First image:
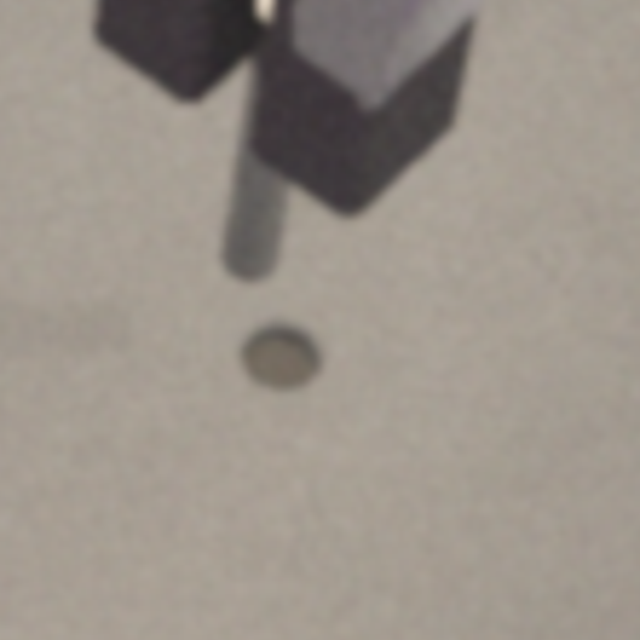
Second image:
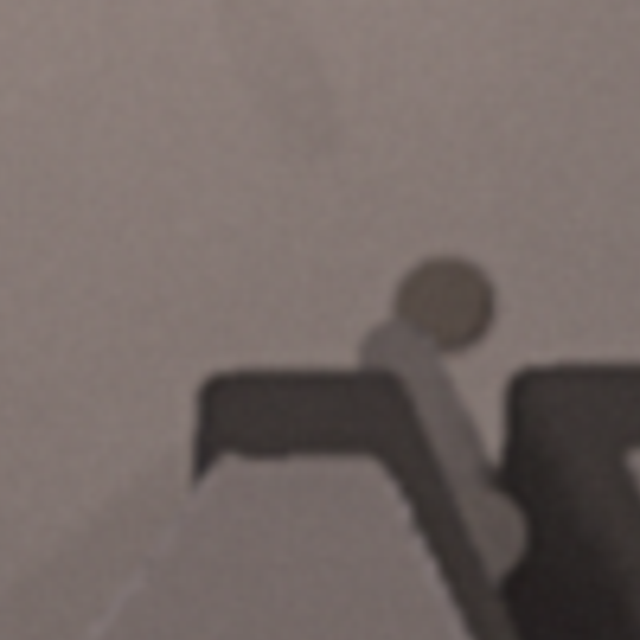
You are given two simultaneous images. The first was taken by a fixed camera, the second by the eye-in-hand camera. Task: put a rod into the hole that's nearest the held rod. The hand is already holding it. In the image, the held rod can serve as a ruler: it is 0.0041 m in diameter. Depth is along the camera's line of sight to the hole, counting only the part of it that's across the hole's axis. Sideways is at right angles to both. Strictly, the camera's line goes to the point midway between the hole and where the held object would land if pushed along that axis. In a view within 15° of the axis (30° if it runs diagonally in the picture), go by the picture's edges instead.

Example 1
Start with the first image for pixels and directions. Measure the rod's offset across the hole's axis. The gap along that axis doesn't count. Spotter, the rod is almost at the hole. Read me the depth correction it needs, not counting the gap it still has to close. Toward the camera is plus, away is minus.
+1.6 mm

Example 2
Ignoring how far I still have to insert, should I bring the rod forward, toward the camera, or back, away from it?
I should bring it forward.

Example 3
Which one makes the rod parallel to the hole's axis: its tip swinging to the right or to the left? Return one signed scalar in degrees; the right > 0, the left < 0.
0.0

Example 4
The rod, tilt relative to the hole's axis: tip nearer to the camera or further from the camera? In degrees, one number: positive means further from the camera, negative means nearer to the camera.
0.0
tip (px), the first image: (249, 257)
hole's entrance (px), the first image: (280, 354)
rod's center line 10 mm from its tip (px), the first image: (263, 172)
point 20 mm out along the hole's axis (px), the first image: (309, 187)
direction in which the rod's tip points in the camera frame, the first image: [-0.05, 0.60, 0.80]
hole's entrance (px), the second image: (444, 308)
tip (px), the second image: (397, 357)
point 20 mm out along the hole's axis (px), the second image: (500, 411)
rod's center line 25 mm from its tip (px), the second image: (464, 509)
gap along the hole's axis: 8.6 mm
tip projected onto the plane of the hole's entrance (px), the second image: (378, 315)
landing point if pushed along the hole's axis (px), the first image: (238, 328)
